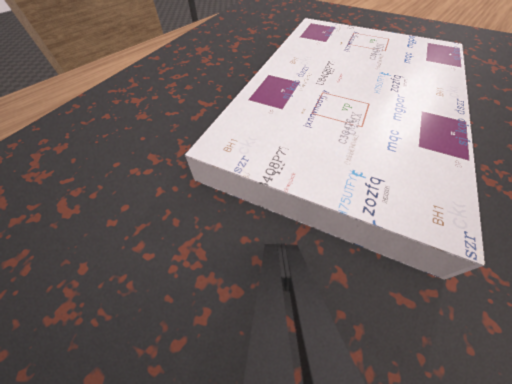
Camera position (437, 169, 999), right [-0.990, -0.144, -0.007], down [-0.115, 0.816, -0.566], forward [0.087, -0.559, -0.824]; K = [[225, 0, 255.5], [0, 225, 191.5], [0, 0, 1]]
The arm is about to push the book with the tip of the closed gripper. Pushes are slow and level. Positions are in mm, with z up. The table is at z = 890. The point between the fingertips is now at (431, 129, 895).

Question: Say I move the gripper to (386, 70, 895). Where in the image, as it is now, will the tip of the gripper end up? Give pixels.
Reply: (363, 166)

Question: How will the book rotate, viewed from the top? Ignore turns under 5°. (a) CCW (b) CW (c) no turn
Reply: a

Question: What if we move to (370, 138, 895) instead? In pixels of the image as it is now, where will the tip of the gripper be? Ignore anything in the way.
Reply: (420, 288)

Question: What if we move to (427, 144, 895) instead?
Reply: (287, 281)
